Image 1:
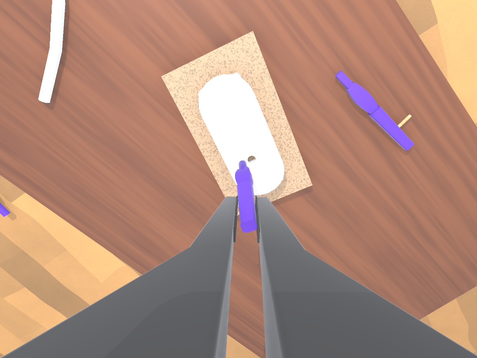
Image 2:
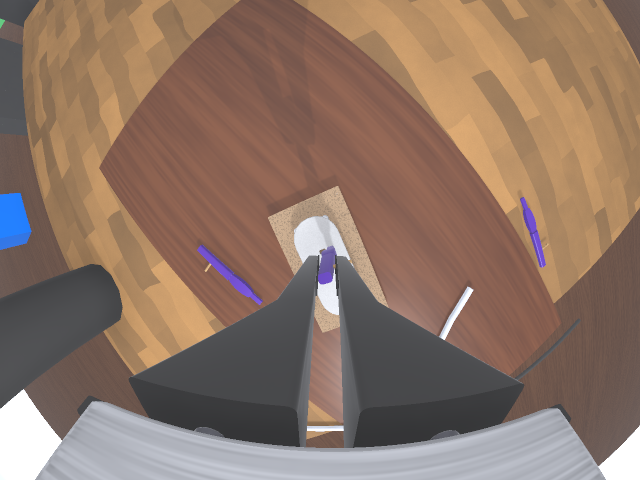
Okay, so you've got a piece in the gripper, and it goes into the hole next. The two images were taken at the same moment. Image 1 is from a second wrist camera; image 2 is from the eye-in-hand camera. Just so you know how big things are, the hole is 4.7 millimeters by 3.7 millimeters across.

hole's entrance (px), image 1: (251, 159)
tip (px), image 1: (242, 163)
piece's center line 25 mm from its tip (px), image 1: (244, 182)
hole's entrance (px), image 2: (322, 251)
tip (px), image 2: (330, 247)
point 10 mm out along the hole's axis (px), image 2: (321, 254)
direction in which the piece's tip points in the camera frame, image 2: [0.07, -0.17, 0.98]
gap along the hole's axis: 0.2 mm
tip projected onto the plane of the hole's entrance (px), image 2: (330, 247)
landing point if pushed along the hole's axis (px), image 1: (242, 163)

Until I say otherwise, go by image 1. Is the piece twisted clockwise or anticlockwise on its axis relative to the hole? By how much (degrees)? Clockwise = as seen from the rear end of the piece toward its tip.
Can't tell exactly from this view: somewhere between 17° clockwise and 15° anticlockwise. I'd look again from closer, or from another side.

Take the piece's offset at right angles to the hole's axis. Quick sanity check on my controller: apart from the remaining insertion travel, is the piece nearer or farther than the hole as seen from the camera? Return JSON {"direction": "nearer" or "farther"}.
{"direction": "farther"}

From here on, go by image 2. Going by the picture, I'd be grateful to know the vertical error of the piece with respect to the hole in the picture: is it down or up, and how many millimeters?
Up, 2.4 mm

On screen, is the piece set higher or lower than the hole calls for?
higher
